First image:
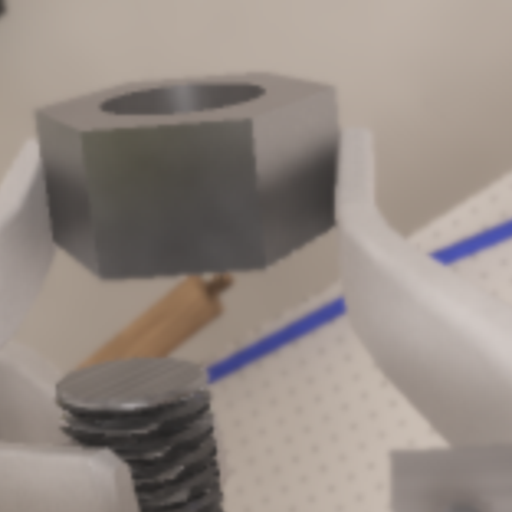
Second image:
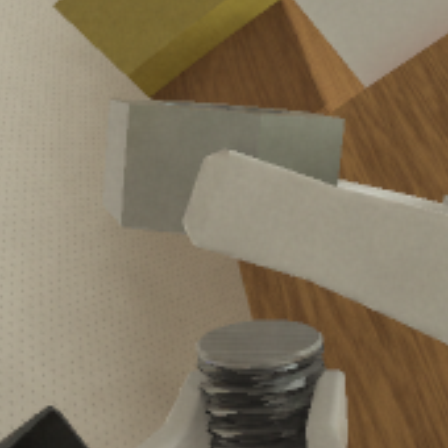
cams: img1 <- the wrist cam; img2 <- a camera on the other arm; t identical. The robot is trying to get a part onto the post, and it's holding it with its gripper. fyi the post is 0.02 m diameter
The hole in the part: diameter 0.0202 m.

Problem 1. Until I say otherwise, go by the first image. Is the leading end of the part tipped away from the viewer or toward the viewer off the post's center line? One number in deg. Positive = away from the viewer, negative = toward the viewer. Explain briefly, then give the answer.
If it were straight, the part would be seen about 81° from end-on
It's seen about 73° from end-on
Its tail end leans 81 - 73 = 8° toward the viewer, so its leading end points away from the viewer
=> 8
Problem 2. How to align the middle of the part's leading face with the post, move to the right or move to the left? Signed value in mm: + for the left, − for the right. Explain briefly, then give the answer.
Leading end at (196, 233), post at (130, 376)
Gap along the axis ≈ 17.0 mm
Pushed straight on, it lands at (210, 366)
Its miss has a component of 80.1 px to the right
Scale that way ≈ 7.98 px/mm
Offset = 80.1 / 7.98 = 10.0 mm
=> 10.0
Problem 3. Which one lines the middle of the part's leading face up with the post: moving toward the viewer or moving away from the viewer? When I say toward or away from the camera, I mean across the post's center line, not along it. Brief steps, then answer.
The first image: leading end at (196, 233), post at (130, 376)
The second image: leading end at (214, 218), post at (258, 338)
Let g be the gap along the axis, d the offset away from the first image's camera, and s the offset to the right in the first image
s ≈ 10.0 mm
In the first image it looks 16.6 mm out along the axis: 0.96 g + 0.27 d - 0.01 s = 16.6
In the second image it looks -5.7 mm across the axis (right is positive): -0.9 d - 0.44 s = -5.7
Solving: g = 17.0 mm, d = 1.4 mm
=> toward
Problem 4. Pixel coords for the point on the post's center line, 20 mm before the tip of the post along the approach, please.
(113, 217)
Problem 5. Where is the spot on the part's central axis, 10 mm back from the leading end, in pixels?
(188, 154)
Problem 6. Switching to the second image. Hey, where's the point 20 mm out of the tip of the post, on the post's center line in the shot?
(250, 206)
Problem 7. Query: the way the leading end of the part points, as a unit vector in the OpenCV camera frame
[-0.11, 0.96, 0.25]
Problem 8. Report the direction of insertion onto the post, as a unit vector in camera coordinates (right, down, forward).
[0.01, 0.95, 0.31]
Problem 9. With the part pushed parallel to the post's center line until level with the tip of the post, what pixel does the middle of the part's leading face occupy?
(222, 324)
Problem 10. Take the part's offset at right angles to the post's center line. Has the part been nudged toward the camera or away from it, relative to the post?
Away from it
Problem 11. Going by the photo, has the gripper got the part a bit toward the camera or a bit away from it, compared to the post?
A bit away from the camera, 8.5 mm.
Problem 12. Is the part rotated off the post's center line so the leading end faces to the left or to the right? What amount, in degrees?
8 deg left
